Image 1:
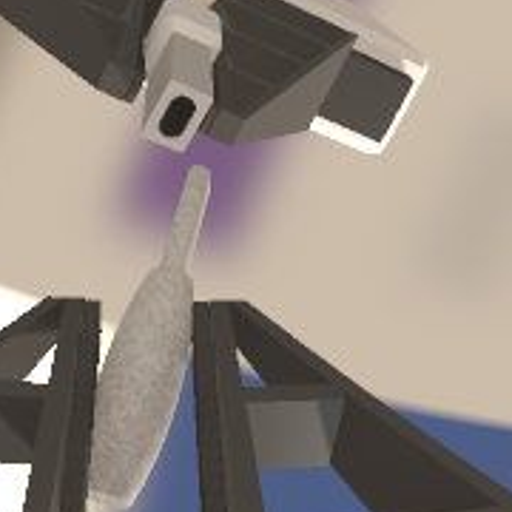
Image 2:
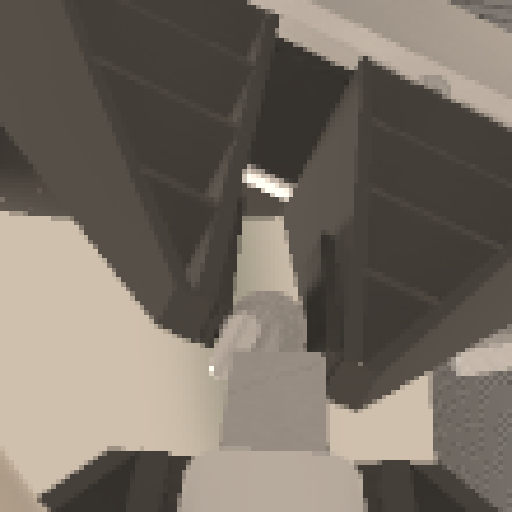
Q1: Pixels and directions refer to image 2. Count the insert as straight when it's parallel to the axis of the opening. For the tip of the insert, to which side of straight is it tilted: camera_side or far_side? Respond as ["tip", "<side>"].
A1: ["tip", "camera_side"]
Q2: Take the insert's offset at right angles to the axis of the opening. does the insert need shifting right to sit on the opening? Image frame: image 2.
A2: yes
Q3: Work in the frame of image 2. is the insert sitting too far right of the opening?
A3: no
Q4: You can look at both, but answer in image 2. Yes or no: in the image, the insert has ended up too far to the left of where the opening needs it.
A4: Yes
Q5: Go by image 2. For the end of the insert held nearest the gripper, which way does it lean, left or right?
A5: right
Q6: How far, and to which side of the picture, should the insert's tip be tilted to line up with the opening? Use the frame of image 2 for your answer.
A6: 5.2° to the right
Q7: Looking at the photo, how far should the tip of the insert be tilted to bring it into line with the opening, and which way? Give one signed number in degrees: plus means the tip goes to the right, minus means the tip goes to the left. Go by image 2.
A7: 5.2°
